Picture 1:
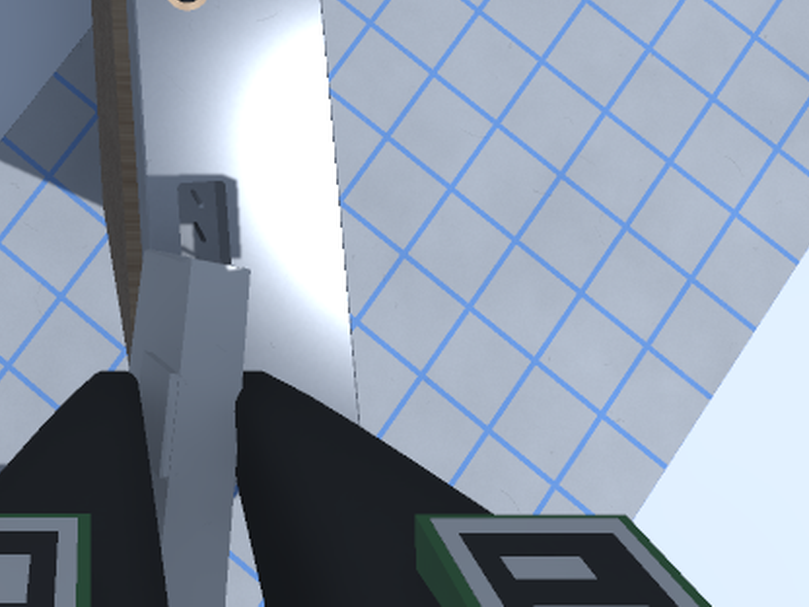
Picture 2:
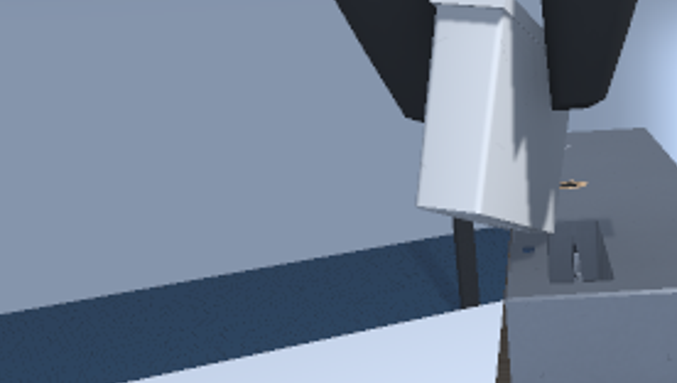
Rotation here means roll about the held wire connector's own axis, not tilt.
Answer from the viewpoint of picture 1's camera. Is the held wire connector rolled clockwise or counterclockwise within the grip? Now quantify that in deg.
Clockwise, 10 deg
